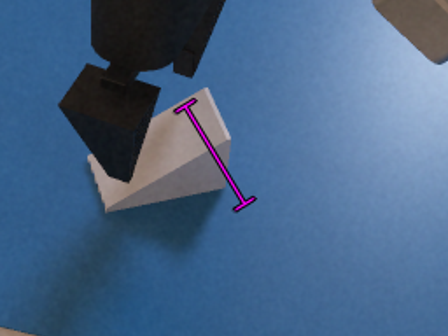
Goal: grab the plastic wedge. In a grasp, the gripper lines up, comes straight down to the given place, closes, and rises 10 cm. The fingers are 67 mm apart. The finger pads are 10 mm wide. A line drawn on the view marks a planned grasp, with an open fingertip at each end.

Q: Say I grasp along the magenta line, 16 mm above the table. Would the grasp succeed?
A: Yes.
